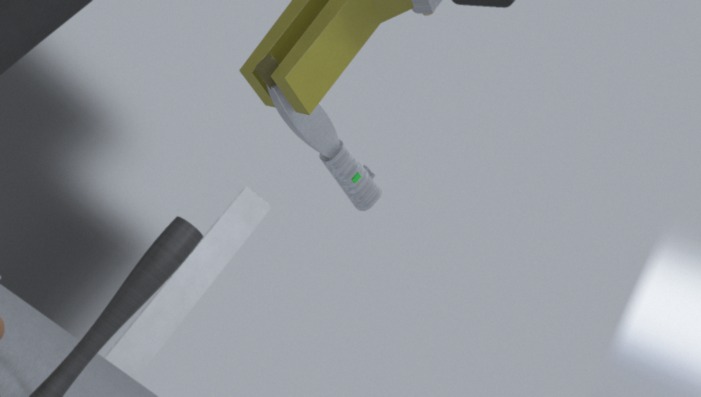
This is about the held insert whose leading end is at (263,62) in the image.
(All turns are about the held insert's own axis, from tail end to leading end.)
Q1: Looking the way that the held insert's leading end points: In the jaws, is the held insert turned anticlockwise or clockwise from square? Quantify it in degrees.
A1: 13 deg anticlockwise
